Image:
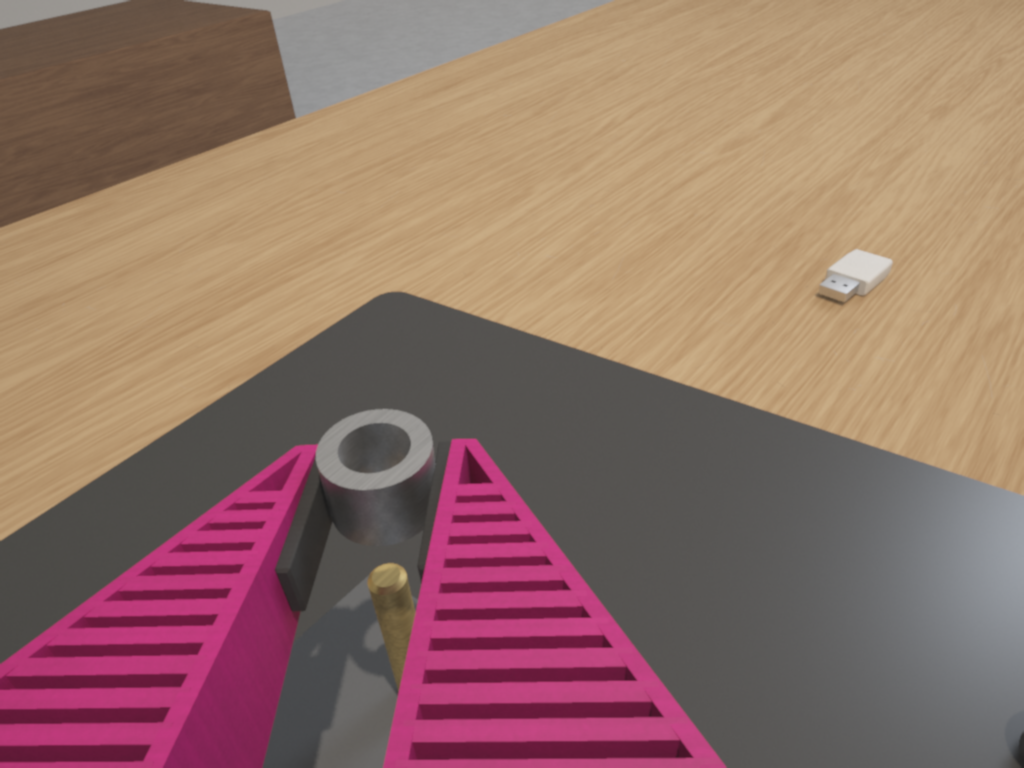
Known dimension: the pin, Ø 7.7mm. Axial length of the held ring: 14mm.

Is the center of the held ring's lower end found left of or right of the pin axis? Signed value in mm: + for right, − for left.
3
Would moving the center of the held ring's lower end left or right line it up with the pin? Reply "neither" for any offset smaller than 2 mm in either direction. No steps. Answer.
Left
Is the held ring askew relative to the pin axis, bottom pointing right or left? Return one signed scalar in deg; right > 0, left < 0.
-1
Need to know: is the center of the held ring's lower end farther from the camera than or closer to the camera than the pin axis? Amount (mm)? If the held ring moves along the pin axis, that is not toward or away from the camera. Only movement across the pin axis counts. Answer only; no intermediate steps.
2 mm closer
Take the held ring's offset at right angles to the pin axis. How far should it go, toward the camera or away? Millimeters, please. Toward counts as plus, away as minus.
-2 mm
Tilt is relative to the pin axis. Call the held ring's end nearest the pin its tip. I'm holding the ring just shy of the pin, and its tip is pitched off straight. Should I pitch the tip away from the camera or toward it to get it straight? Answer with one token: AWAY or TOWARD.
TOWARD
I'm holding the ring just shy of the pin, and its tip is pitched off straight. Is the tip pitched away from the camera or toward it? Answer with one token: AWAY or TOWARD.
AWAY
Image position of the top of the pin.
[386, 575]
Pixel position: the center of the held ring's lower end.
[385, 504]
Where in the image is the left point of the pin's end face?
[372, 579]
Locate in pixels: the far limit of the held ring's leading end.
[376, 467]
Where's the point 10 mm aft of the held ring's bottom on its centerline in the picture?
[377, 464]
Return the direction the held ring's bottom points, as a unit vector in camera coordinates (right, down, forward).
[0.03, 0.78, 0.63]
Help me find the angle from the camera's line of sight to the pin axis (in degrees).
41
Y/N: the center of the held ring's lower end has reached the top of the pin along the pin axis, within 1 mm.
No
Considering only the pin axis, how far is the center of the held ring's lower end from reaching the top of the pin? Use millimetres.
20 mm
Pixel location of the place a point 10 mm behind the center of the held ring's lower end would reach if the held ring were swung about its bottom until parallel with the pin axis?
[375, 463]
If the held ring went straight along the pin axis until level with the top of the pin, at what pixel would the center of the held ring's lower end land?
[403, 576]
